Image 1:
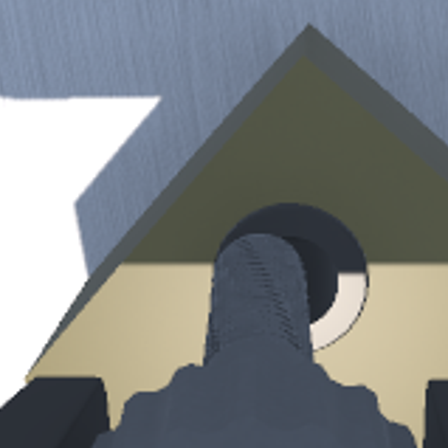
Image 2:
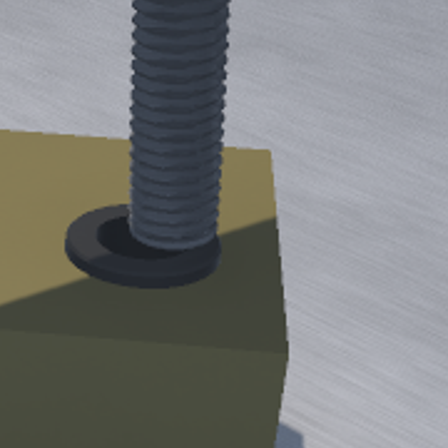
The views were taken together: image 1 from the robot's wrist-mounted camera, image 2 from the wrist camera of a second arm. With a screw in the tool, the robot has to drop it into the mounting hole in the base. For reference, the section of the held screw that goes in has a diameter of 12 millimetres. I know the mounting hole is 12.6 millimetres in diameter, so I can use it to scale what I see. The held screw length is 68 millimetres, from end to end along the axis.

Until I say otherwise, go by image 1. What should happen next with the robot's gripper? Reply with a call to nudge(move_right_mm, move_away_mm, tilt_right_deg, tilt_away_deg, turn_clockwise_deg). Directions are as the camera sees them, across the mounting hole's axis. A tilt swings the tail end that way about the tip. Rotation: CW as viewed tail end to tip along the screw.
nudge(4.0, 0.7, -3, -1, 0)
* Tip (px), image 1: [259, 275]
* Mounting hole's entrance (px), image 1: [290, 283]
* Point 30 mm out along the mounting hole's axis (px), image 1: [280, 375]
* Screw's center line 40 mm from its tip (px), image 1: [257, 417]
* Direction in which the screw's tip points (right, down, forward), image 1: [-0.05, -0.31, 0.95]
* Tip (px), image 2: [173, 230]
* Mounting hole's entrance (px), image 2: [143, 236]
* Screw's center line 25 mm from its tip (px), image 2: [179, 46]
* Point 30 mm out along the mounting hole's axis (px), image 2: [163, 11]
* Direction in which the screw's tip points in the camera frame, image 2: [0.02, 0.83, 0.55]
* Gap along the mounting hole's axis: 0.5 mm
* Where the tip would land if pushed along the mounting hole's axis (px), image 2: [172, 233]
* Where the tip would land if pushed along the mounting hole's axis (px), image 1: [259, 274]

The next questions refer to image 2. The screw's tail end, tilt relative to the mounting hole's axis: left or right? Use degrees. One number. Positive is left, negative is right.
+3.3

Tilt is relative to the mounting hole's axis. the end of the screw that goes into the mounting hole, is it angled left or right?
right

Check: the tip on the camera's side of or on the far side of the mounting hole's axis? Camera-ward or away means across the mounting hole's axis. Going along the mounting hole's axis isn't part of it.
Far side
